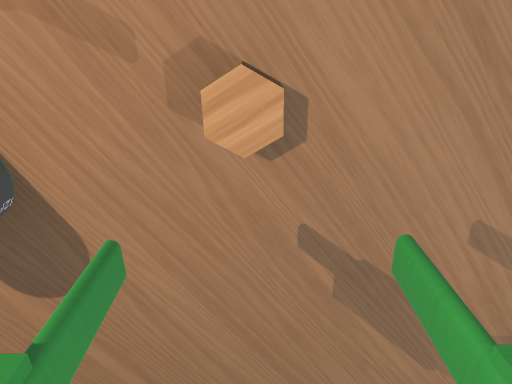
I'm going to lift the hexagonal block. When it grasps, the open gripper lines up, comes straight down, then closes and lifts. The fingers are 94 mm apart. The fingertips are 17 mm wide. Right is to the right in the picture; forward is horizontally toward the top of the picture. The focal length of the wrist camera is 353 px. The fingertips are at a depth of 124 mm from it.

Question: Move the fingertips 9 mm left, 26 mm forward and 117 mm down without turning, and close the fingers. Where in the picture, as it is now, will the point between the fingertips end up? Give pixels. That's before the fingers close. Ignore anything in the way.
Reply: (242, 114)

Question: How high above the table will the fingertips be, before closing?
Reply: 14 mm

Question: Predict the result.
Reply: It's held firmly, and lifts cleanly.
